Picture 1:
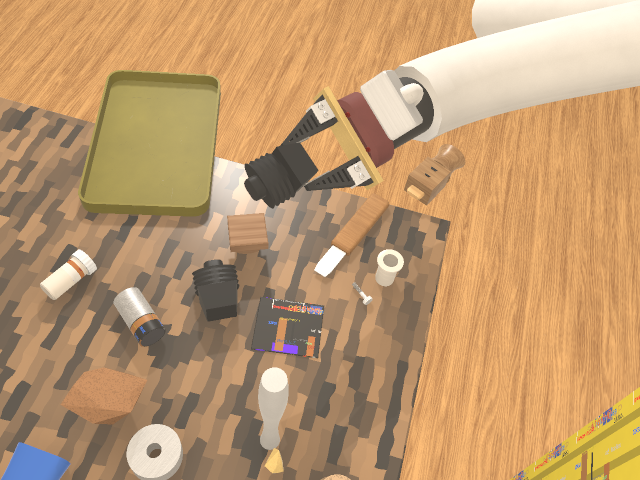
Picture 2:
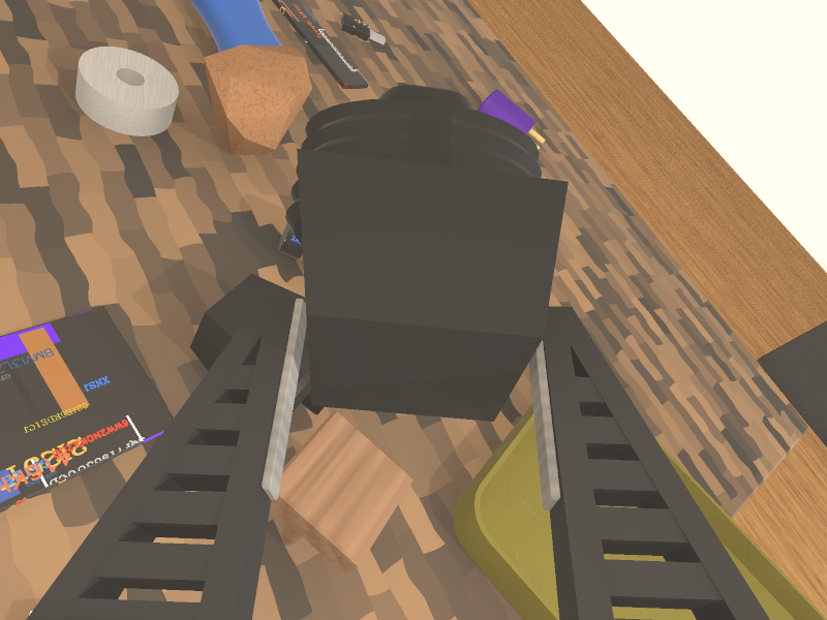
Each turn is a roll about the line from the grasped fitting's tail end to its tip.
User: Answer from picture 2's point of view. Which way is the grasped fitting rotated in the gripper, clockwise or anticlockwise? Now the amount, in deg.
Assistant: Clockwise, 6°
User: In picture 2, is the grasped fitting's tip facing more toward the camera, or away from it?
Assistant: Away
